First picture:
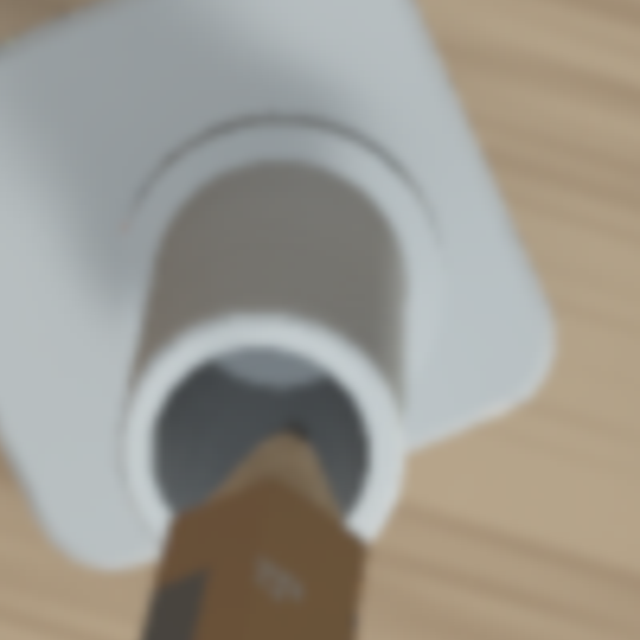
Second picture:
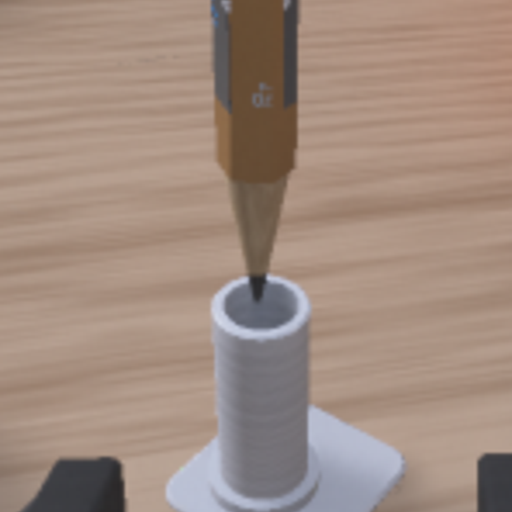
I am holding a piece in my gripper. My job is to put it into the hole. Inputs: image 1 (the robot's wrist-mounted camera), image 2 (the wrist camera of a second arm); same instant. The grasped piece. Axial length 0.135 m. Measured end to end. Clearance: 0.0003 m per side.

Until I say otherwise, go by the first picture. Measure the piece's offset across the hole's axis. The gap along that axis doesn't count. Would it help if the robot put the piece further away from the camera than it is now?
Yes
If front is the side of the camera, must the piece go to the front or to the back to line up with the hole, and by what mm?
To the back, 2 mm.
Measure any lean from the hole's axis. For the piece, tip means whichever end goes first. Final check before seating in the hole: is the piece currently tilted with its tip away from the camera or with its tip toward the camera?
It is tilted with its tip 3° toward the camera.
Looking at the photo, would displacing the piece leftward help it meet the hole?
Yes
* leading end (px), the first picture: (292, 430)
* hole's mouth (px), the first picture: (260, 453)
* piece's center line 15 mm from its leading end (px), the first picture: (273, 527)
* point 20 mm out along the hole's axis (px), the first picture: (246, 567)
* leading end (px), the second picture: (257, 301)
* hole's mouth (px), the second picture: (261, 304)
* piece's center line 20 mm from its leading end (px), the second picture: (256, 183)
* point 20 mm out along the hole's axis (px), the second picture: (259, 194)
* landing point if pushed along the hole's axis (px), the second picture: (257, 316)
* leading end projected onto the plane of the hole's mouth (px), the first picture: (293, 414)
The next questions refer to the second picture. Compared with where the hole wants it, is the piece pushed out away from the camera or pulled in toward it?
Pulled in
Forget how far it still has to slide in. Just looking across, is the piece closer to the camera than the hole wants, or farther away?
closer
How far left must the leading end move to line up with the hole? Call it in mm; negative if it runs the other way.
-1
